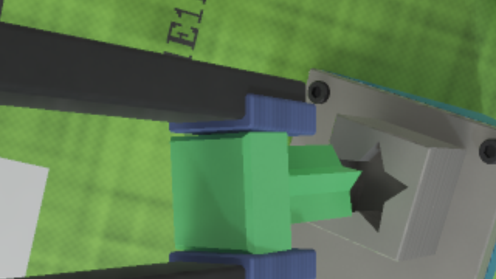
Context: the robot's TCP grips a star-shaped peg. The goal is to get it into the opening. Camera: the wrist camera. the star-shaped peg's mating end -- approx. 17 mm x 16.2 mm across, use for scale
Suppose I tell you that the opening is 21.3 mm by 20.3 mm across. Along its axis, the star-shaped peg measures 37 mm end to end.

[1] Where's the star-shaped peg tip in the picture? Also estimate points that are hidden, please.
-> (333, 183)
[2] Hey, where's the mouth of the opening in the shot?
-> (365, 186)
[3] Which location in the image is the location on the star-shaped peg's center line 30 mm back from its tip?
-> (234, 191)
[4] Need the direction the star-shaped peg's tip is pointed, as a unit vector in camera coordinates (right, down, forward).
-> [0.59, -0.06, 0.80]
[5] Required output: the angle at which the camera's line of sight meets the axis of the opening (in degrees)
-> 31 degrees
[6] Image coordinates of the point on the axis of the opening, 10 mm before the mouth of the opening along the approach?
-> (342, 187)
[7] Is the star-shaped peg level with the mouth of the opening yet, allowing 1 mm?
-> no
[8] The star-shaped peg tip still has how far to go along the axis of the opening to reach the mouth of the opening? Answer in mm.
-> 5.8 mm
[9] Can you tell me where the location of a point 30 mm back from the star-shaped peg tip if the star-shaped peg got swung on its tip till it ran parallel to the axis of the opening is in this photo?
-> (250, 185)
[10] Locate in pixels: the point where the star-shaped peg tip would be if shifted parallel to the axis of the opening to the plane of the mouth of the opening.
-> (346, 183)
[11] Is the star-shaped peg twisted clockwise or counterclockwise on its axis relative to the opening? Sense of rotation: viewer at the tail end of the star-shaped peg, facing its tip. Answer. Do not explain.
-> counterclockwise
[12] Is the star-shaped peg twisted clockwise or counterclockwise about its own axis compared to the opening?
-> counterclockwise
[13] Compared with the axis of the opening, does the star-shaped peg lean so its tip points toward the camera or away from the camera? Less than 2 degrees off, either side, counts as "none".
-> toward
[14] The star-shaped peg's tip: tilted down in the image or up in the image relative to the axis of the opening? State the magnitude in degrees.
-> up, 2 degrees
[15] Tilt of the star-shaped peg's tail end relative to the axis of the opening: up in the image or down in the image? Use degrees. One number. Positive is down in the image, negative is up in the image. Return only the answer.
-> 2
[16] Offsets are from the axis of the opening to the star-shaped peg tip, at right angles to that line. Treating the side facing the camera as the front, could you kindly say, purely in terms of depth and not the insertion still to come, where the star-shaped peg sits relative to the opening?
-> Behind it
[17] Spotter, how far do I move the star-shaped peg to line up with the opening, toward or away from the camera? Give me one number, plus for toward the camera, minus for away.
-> +5.1 mm
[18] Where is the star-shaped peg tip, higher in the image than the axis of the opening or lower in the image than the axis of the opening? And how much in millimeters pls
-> higher, 0.8 mm
